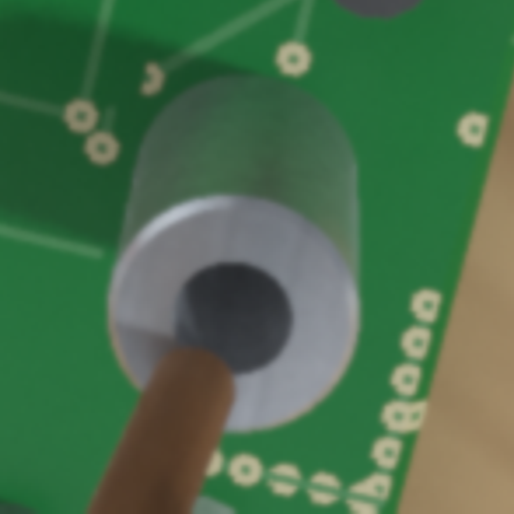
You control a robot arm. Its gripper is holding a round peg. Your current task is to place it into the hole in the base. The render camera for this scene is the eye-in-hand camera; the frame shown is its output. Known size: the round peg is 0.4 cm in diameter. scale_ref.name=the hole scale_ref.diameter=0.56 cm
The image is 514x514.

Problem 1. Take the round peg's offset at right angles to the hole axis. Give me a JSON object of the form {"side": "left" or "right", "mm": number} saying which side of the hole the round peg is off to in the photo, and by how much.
{"side": "left", "mm": 1.4}
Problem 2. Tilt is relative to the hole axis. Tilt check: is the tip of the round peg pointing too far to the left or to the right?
right
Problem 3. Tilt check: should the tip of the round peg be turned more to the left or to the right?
left
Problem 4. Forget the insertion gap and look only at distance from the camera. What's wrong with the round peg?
Too far from the camera.
